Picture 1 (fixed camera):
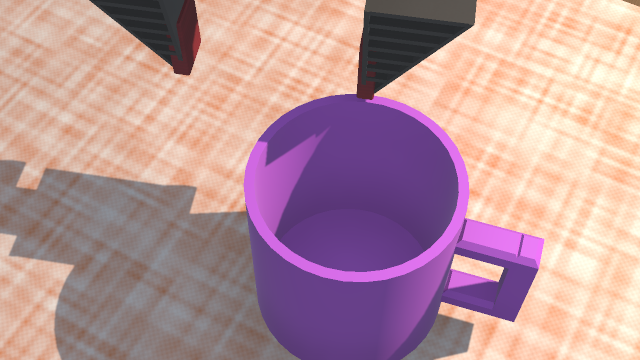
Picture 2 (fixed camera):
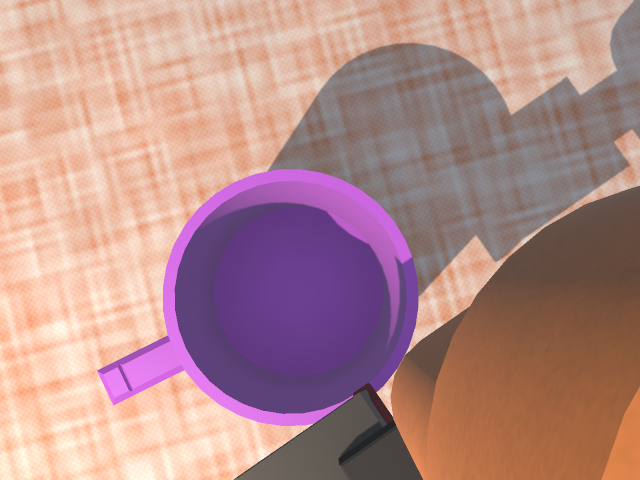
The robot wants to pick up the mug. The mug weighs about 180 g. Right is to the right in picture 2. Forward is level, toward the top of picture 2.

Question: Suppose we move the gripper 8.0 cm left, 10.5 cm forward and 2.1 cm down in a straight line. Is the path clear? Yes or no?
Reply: No
